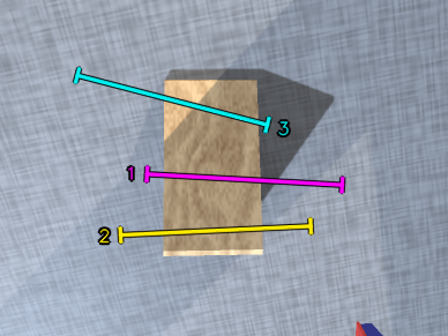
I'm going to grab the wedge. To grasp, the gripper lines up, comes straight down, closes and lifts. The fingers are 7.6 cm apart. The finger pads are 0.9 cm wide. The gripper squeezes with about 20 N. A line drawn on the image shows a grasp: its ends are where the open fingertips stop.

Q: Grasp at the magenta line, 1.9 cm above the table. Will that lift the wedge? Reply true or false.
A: true
